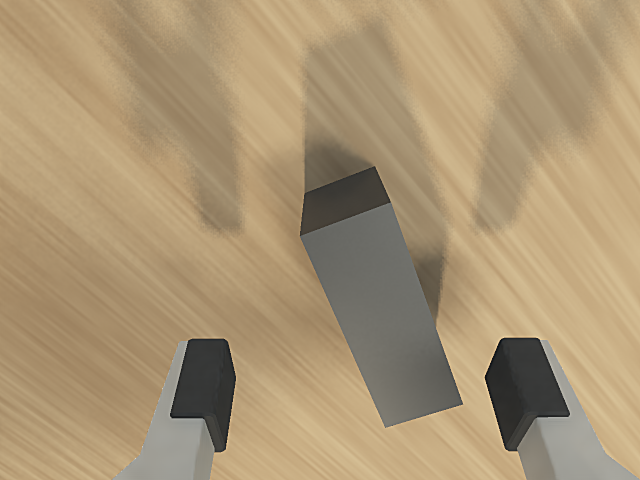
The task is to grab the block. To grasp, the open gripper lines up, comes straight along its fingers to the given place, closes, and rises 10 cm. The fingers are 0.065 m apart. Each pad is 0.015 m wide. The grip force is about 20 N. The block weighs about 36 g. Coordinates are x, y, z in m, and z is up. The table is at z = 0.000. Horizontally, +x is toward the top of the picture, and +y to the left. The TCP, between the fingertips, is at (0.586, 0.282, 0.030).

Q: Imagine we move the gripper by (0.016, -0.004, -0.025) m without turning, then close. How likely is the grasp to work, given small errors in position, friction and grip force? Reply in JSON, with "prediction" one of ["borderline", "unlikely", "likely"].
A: {"prediction": "likely"}
